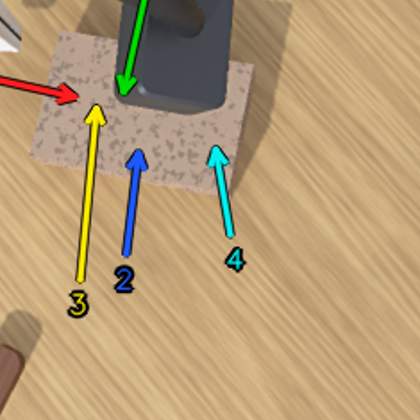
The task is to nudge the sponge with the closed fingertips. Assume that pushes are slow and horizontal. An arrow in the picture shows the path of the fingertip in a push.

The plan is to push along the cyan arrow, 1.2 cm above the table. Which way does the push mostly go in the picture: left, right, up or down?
up

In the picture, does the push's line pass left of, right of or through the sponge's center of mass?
Right of it

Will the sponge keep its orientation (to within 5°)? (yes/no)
no
